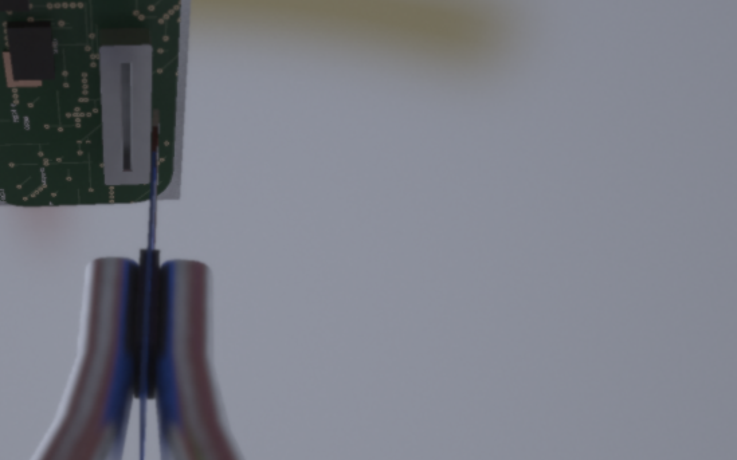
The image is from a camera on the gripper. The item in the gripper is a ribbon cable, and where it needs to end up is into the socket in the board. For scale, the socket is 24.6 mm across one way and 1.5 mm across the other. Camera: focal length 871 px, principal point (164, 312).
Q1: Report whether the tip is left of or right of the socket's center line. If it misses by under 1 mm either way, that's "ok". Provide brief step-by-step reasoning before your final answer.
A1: Tip at (154, 166), socket at (126, 120)
Gap along the axis ≈ 16.0 mm
Pushed straight in, it lands at (148, 106)
Its miss has a component of 23.3 px right
Scale that way ≈ 5.49 px/mm
Offset = 23.3 / 5.49 = 4.2 mm
Answer: Right
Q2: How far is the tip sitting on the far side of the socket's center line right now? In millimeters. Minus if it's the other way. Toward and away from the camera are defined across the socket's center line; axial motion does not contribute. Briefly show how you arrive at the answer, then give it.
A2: Tip at (154, 166), socket at (126, 120)
Gap along the axis ≈ 16.0 mm
Pushed straight in, it lands at (148, 106)
Its miss has a component of 12.4 px closer to the camera
Scale that way ≈ 4.37 px/mm
Offset = 12.4 / 4.37 = 2.8 mm
Answer: -2.8
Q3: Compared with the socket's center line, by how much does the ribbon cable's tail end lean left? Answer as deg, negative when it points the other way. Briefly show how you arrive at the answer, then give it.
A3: Tip at (154, 166)
50 mm back along its center line: (142, 420)
If it were straight, that would be at (181, 420)
The difference has a component of 38.4 px left
At about 7.46 px/mm, that's 38.4 / 7.46 = 5.1 mm
Its tail end leans asin(5.1 / 50) = 6° that way, so its tip points right
Answer: 6
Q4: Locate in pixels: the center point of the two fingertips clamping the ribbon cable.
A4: (149, 280)
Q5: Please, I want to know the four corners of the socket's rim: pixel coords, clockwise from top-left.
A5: (121, 64), (130, 63), (131, 170), (123, 170)
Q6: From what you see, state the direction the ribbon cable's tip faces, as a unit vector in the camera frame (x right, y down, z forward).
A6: [0.03, -0.79, 0.62]
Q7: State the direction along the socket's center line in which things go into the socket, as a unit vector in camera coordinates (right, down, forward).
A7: [-0.08, -0.78, 0.62]
